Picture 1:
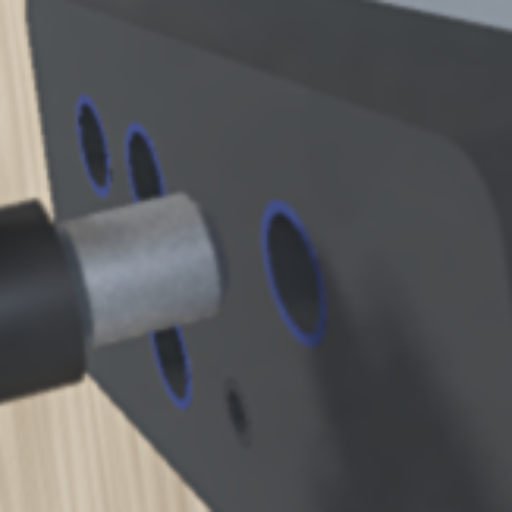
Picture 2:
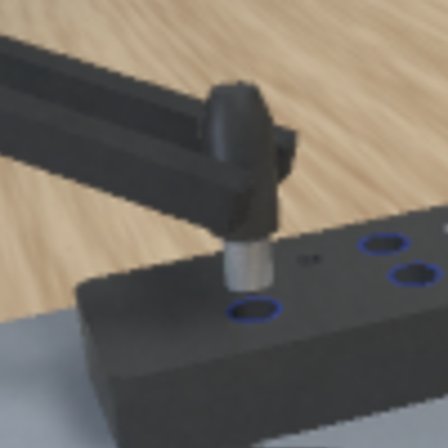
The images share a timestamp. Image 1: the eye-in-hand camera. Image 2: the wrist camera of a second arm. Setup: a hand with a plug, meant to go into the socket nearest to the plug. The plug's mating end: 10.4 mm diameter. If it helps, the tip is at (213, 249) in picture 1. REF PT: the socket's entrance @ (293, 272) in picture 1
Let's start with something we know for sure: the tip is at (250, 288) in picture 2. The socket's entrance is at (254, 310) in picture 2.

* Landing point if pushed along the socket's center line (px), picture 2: (253, 319)
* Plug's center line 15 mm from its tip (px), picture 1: (45, 292)
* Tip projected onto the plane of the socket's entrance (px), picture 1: (293, 231)
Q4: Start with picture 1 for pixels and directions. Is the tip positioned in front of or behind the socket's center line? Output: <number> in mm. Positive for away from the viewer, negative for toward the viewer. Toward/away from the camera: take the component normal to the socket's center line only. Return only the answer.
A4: -2.5
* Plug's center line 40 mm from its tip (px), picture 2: (235, 110)
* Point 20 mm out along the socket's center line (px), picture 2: (245, 228)
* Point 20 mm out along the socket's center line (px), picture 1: (76, 322)
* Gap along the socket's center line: 7.5 mm
